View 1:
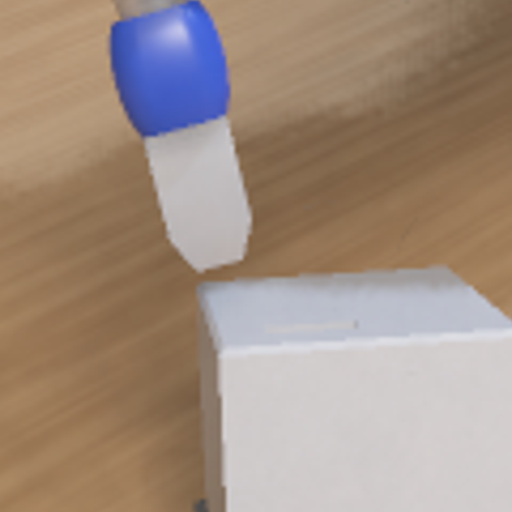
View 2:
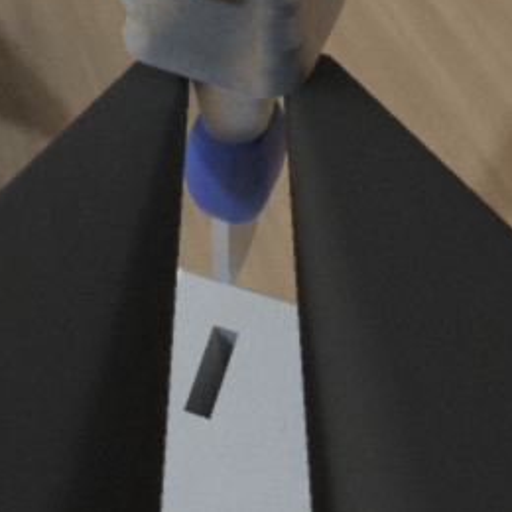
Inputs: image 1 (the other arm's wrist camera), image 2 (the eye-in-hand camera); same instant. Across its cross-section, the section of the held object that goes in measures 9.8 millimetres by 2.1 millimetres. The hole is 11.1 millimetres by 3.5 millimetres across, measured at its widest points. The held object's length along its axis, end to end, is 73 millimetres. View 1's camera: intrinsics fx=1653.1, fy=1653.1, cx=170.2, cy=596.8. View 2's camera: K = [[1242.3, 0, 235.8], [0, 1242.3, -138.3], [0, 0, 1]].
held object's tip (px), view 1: (219, 264)
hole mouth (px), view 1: (312, 327)
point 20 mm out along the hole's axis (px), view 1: (307, 154)
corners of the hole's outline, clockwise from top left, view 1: (264, 327), (356, 321), (360, 327), (267, 333)
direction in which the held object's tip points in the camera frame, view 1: [0.26, 0.91, 0.34]
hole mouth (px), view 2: (211, 371)
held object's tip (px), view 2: (236, 267)
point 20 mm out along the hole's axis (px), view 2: (193, 310)
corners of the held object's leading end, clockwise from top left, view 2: (240, 248), (249, 251), (232, 287), (223, 283)
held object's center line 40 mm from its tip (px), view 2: (236, 47)
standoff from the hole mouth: 8.1 mm
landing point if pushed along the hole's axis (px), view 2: (241, 292)
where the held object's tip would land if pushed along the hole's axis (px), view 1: (223, 332)
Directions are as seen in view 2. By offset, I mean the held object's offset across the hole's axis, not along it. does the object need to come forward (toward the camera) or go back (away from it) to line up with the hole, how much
forward, 8.7 mm
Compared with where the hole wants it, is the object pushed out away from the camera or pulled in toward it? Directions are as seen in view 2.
Pushed out
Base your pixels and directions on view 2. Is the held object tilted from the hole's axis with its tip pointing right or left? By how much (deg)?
left, 7.5 degrees
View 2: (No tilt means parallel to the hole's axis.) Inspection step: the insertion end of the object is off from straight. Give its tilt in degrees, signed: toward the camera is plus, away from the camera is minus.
9.1°
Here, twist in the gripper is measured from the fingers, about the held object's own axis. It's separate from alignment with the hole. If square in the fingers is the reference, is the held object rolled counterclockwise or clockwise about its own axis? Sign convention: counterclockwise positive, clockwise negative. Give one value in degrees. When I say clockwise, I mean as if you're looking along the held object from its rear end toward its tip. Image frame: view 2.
-22.7
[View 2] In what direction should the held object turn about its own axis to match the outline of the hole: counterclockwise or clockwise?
counterclockwise
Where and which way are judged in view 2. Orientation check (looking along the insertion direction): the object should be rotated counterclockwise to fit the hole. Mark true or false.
True
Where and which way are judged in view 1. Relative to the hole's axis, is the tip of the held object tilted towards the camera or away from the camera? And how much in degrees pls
towards, 0.2 degrees
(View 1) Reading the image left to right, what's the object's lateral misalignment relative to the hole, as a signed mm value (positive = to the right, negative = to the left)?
-10.6 mm
